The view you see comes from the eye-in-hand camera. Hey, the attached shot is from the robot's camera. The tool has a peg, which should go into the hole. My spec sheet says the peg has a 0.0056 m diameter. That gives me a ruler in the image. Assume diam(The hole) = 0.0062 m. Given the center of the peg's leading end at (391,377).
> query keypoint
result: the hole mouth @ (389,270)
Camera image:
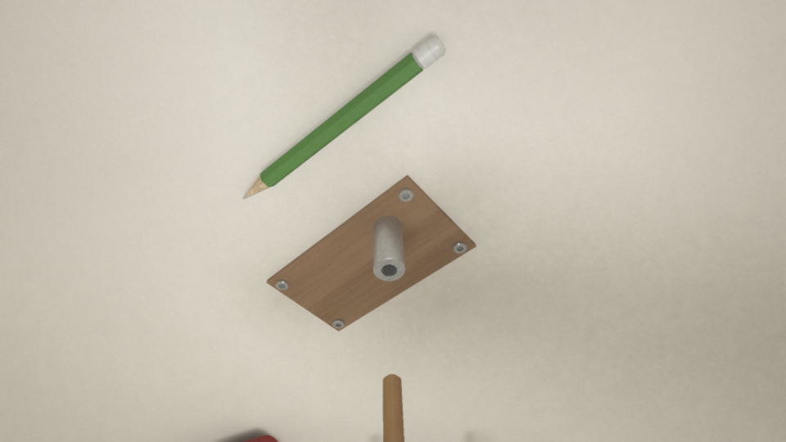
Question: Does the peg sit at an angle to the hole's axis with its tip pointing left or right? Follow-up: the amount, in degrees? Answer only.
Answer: 0°
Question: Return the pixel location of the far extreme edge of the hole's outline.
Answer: (389,276)
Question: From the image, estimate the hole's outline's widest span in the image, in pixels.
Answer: 16 px
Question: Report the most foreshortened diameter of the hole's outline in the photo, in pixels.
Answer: 12 px
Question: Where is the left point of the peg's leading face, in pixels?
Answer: (385,377)
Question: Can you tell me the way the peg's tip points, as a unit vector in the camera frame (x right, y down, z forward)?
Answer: [-0.02, -0.59, 0.80]
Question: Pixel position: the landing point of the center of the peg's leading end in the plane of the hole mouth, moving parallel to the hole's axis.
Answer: (388,270)
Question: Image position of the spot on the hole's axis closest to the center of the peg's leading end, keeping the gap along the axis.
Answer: (392,377)
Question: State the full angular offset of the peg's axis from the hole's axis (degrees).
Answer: 0°
